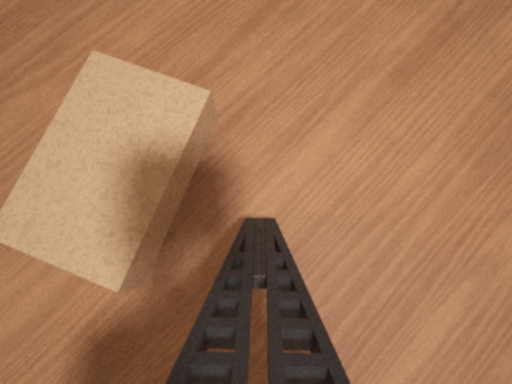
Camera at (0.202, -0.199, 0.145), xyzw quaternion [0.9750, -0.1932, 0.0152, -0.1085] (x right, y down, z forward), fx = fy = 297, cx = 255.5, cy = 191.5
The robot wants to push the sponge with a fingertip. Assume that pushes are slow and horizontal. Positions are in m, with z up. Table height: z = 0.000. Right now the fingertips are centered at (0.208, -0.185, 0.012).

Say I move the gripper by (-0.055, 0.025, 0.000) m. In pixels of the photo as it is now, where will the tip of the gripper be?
(126, 217)

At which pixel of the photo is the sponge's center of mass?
(118, 168)

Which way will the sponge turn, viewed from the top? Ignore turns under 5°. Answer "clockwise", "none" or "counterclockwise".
clockwise

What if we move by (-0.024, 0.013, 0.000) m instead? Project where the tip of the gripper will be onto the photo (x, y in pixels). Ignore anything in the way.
(200, 217)

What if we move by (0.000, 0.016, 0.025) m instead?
(244, 177)

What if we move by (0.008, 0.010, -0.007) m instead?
(268, 199)
